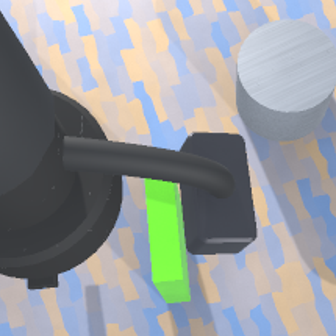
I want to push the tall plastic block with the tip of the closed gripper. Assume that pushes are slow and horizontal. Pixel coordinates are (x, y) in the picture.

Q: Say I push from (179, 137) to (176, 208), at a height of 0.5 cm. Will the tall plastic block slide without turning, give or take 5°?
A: Yes.
